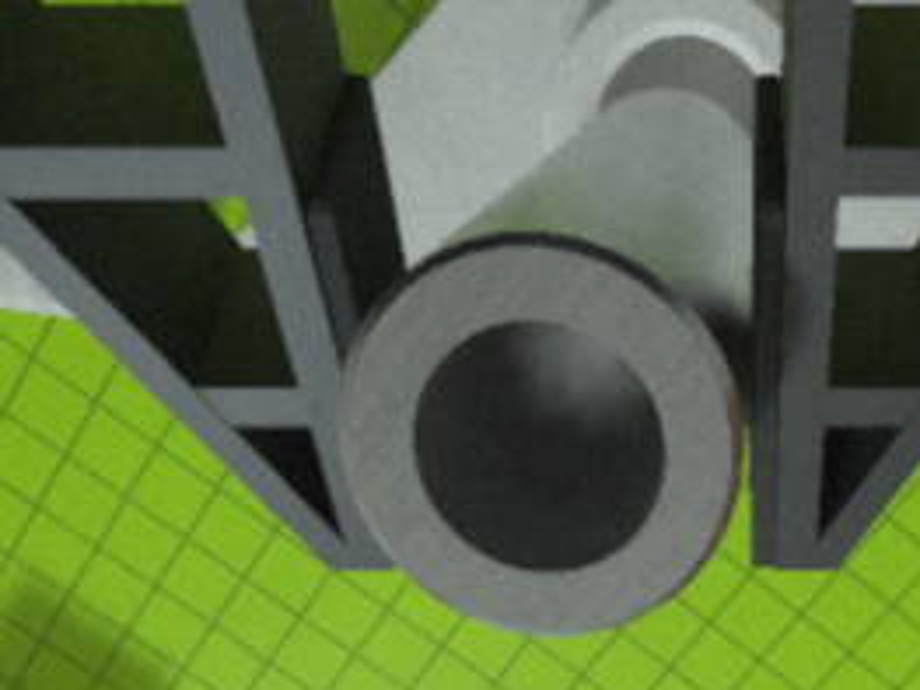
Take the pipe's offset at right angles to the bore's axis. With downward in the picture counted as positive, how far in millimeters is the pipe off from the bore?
+2.5 mm
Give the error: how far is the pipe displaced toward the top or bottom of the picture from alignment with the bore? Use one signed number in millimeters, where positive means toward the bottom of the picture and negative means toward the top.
+2.5 mm
